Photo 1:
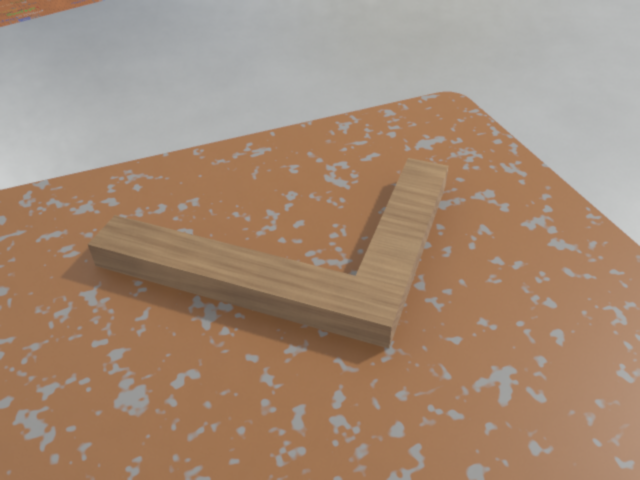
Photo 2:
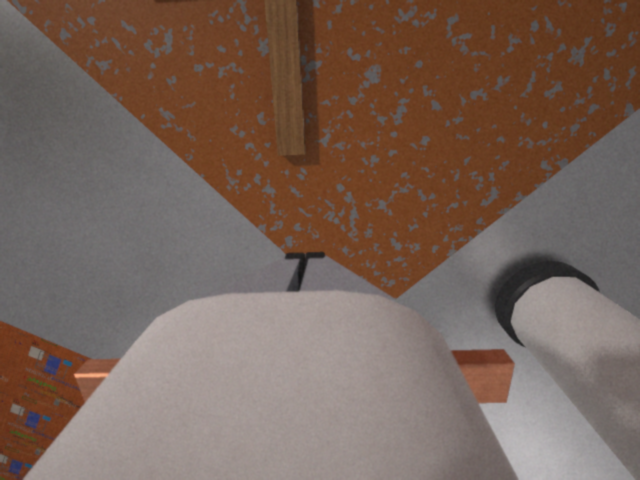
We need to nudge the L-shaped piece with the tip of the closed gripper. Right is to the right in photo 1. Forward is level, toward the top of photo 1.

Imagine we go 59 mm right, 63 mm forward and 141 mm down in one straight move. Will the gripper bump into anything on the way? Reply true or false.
false
